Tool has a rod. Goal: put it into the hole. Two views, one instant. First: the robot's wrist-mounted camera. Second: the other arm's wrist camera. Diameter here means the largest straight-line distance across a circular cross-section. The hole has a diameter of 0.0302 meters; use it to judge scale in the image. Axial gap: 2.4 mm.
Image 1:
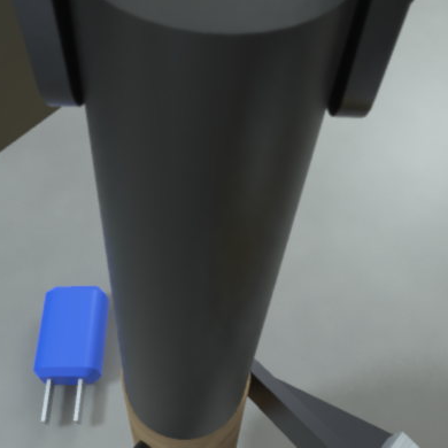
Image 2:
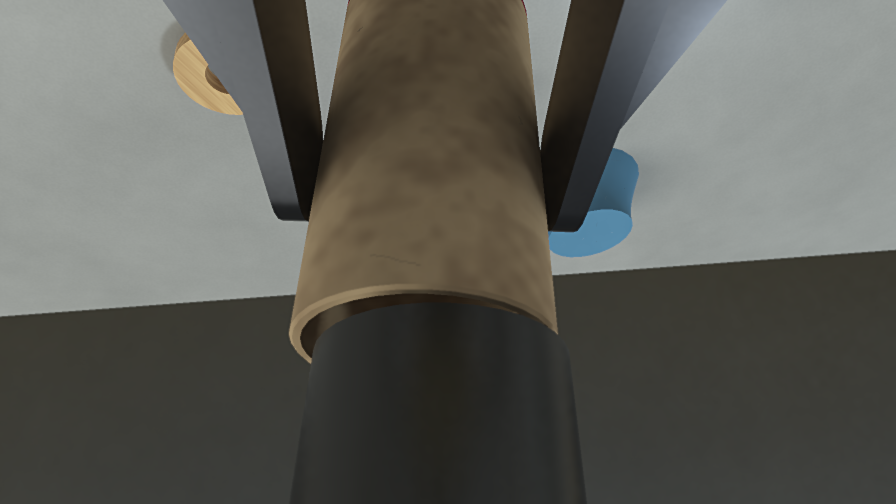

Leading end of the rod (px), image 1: (185, 376)
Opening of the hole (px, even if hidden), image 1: (186, 368)
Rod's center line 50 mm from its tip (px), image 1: (192, 281)
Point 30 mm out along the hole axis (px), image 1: (186, 315)
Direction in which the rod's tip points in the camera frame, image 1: [-0.08, 0.62, 0.78]
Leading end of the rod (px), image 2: (441, 363)
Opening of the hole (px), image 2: (424, 350)
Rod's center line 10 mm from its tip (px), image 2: (439, 450)
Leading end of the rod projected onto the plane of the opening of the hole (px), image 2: (441, 344)
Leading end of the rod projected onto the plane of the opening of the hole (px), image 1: (185, 379)

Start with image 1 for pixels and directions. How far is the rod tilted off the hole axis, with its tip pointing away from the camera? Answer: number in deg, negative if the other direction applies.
1.5

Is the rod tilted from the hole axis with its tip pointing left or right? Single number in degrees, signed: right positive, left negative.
-1.4

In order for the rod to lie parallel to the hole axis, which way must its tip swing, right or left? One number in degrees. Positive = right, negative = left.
1.4

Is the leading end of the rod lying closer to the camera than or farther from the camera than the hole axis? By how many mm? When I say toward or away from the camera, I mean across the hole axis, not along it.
Closer, 2.8 mm

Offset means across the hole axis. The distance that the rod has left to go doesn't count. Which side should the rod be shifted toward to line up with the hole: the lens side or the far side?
the far side
